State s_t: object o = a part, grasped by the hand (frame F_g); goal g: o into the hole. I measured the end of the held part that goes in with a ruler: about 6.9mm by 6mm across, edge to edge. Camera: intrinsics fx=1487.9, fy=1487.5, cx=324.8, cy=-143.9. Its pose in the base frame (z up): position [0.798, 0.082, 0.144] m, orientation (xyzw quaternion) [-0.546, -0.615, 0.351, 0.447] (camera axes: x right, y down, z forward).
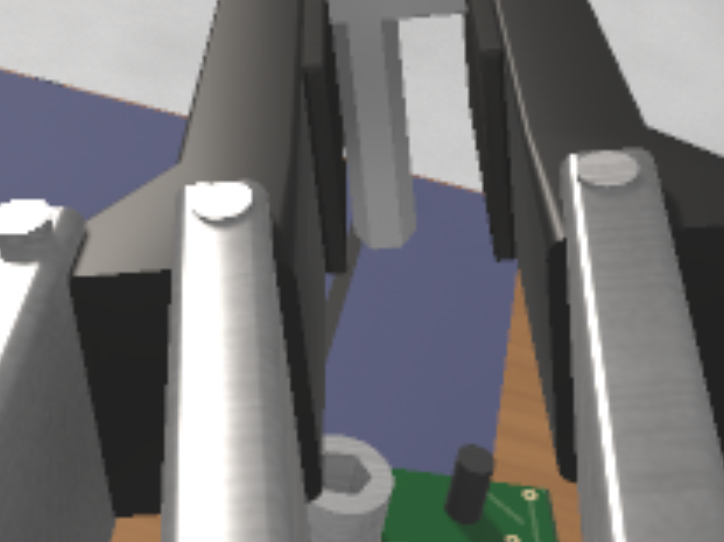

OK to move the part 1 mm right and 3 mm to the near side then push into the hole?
Not yet. Tilt the part's rear end 15° right and 3° to the far side, pivoting on its leading end. Then make that move, and push it straight in.
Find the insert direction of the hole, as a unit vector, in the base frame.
[0.00, 0.00, -1.00]
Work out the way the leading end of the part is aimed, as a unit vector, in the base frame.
[-0.01, 0.26, -0.96]
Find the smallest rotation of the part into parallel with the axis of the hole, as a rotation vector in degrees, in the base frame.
[-15, 0, 0]
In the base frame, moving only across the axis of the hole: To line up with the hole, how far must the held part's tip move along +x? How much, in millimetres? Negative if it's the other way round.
3
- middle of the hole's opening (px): (342, 473)
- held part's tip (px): (386, 234)
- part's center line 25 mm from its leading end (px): (366, 35)
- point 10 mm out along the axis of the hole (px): (357, 405)
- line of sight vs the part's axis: 54°
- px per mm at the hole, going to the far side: 6.3
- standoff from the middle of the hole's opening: 31 mm
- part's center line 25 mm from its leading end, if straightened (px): (429, 36)
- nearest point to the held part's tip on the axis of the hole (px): (391, 250)
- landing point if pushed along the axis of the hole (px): (337, 454)
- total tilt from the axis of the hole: 15°
